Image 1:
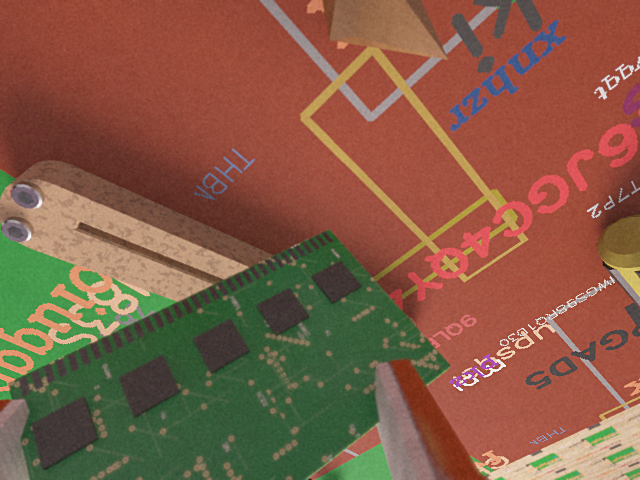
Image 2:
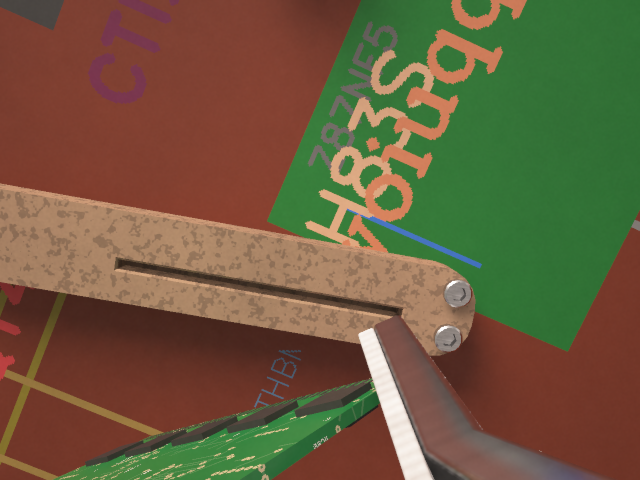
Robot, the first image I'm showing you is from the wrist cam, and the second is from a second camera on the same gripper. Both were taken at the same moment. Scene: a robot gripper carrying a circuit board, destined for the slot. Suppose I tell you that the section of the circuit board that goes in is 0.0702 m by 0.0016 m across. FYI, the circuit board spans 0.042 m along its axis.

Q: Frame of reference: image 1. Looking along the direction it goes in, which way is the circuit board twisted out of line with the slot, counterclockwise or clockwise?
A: It's twisted 34° counterclockwise out of line.
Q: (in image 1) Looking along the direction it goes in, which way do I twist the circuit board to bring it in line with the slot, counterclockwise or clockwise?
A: Twist it 34° clockwise.
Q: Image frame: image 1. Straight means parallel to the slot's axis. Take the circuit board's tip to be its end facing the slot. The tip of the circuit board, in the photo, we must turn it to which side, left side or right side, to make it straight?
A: right
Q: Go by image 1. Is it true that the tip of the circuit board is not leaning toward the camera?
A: No
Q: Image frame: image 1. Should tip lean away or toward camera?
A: away
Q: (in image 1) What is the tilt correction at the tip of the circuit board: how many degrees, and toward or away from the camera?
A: 6° away from the camera
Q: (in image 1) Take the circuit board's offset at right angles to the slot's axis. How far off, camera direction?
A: 18 mm too close to the camera.
